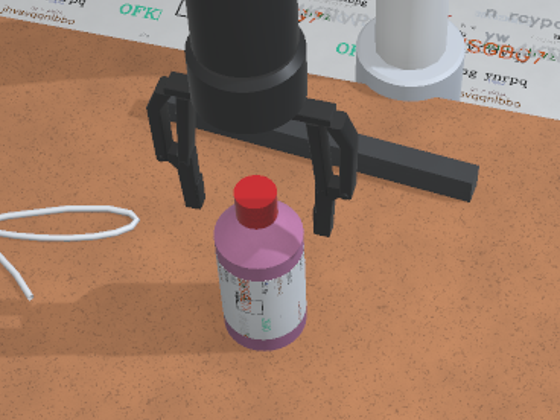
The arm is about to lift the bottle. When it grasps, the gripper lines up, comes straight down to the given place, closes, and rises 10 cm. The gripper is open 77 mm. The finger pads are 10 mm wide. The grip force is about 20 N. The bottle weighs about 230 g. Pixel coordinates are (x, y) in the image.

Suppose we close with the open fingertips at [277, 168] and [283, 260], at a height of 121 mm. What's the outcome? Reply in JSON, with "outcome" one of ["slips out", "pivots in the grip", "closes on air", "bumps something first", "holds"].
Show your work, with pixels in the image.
Way in: clear.
The fingers overlap it by 21 mm from their tips.
They meet a corner or a slope.
That's too steep for friction to hold.
Answer: {"outcome": "slips out"}
